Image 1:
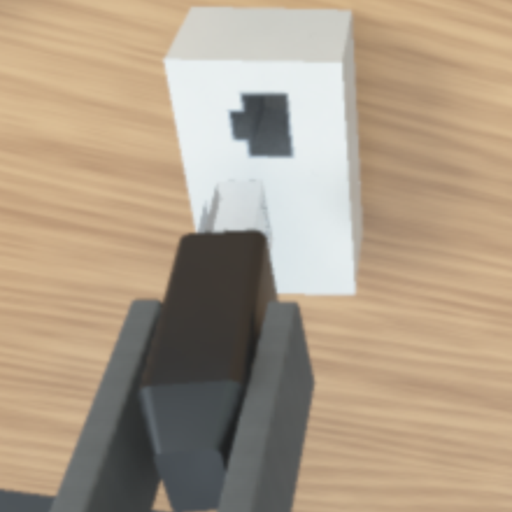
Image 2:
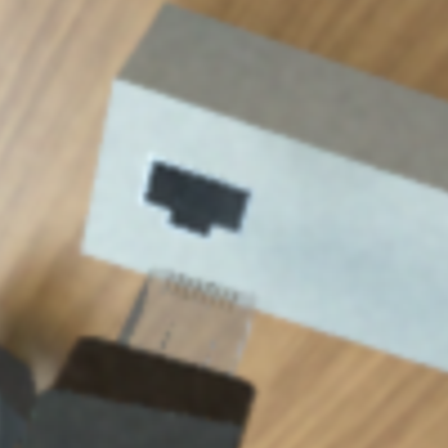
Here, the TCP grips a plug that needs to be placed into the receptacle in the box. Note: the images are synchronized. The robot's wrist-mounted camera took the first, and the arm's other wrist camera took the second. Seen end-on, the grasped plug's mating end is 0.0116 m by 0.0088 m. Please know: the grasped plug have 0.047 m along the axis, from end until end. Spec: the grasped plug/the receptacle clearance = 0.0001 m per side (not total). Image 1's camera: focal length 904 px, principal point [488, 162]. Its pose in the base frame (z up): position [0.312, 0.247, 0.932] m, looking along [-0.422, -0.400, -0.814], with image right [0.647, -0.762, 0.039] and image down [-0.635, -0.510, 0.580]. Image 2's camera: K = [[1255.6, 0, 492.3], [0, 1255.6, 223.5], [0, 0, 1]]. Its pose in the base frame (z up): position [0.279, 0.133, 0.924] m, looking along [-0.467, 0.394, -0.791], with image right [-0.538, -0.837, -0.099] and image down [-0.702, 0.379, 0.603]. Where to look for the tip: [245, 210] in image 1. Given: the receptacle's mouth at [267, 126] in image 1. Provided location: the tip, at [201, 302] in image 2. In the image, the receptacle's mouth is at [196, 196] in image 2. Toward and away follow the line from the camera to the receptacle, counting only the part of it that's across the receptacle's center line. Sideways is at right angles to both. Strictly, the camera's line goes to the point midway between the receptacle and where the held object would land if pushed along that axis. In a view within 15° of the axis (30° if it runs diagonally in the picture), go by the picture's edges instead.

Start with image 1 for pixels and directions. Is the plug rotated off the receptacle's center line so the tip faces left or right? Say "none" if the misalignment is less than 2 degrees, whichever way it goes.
left
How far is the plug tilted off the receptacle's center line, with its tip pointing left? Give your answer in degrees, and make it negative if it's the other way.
+3
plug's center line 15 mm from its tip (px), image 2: [161, 394]
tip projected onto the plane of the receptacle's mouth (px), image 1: [262, 152]
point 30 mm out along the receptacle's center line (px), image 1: [231, 249]
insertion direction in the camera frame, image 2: [0.10, -0.60, 0.79]
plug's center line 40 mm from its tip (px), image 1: [205, 429]
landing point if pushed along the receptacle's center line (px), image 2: [237, 219]
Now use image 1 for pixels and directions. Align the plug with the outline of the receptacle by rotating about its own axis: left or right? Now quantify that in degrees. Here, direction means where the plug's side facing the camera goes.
right, 2 degrees
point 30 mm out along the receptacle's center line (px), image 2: [109, 375]
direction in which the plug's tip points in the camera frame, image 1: [-0.10, -0.59, 0.80]
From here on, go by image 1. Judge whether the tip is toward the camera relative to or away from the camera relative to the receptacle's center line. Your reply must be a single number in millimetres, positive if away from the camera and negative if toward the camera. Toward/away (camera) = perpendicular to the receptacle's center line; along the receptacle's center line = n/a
+5
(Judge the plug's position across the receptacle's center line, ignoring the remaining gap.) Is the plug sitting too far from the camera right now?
Yes
